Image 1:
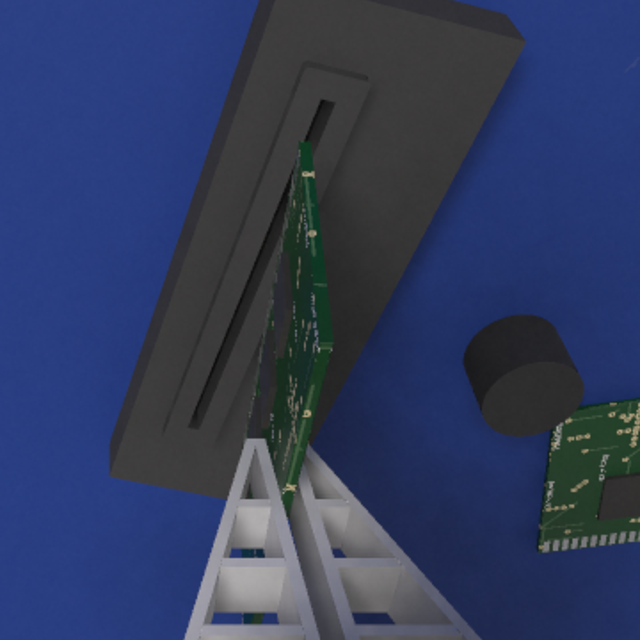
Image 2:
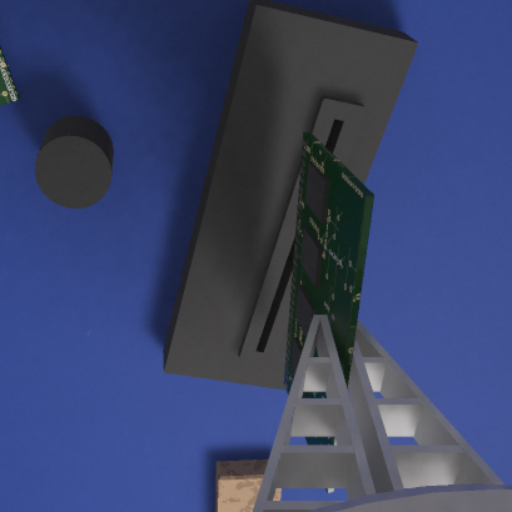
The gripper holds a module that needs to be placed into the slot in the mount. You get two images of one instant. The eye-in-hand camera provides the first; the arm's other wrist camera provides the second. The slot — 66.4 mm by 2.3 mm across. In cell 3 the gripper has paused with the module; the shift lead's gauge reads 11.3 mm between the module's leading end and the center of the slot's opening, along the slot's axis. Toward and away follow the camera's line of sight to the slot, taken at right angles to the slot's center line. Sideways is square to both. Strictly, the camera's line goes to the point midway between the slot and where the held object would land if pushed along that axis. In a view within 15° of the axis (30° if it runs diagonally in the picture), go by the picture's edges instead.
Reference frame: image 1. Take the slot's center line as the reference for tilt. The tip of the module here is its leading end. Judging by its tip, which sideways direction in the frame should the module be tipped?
Left
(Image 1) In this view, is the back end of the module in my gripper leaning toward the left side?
Yes
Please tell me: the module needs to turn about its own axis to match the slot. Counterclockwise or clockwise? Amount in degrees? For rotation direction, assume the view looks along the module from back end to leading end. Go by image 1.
Clockwise, 12°
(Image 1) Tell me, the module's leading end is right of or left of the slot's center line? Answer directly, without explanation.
Right
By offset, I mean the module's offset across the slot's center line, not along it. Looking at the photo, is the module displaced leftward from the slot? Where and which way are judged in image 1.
No
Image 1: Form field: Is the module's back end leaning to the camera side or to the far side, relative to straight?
The back end leans 4° to the far side.
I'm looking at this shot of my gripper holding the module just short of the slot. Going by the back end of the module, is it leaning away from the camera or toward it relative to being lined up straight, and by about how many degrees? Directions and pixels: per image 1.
Away from the camera, 4°
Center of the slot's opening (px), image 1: (251, 286)
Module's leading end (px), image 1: (269, 325)
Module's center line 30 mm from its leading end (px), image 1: (276, 460)
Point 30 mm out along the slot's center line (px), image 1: (269, 397)
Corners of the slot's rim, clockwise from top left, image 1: (319, 102), (334, 106), (199, 428), (188, 425)
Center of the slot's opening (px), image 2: (295, 248)
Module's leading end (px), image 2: (295, 270)
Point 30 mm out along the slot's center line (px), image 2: (319, 311)
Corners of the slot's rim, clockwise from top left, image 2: (333, 121), (343, 123), (264, 351), (256, 349)
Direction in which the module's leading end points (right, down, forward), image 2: [-0.10, -0.52, 0.85]
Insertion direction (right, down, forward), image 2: [-0.05, -0.59, 0.81]
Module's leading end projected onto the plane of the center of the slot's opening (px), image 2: (287, 248)
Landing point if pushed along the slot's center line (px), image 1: (263, 287)
